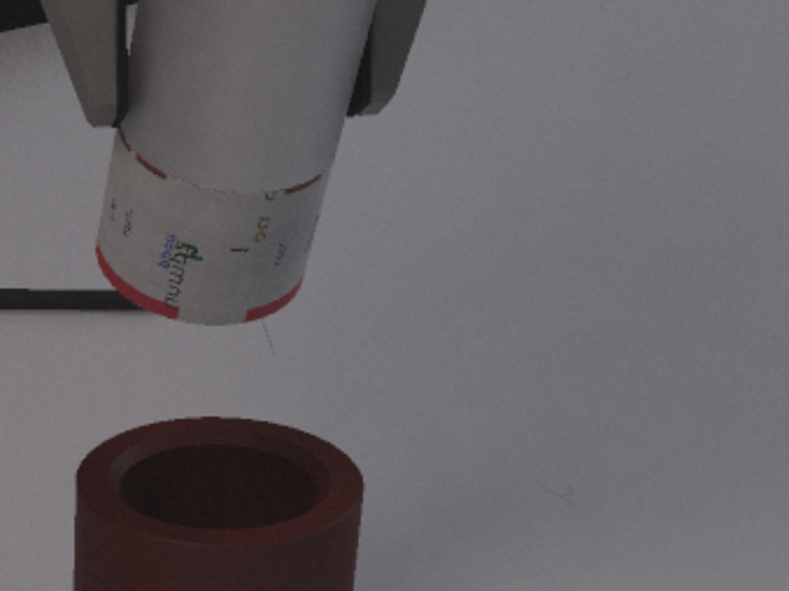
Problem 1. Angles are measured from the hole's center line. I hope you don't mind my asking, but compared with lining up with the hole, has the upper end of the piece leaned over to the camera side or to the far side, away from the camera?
Camera side

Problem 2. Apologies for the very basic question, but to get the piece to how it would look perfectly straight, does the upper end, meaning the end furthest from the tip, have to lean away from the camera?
Yes

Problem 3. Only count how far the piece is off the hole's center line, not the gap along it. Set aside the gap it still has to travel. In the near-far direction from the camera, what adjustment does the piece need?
Move it farther from the camera.

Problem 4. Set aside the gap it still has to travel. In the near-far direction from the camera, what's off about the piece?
It's too near the camera.

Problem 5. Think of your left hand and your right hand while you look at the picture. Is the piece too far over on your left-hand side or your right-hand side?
It's too far over on the left-hand side.

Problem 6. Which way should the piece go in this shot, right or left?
It should go right.

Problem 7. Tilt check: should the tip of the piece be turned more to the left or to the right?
right
